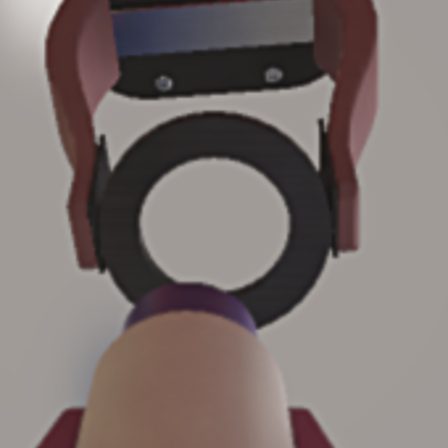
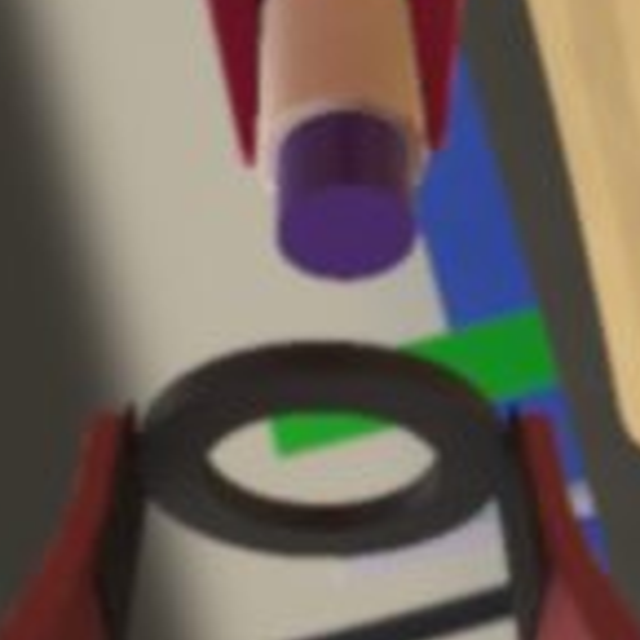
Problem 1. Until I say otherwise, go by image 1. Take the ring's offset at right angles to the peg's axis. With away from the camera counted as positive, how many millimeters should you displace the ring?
4.6 mm

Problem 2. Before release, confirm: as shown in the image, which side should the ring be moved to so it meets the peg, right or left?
Left
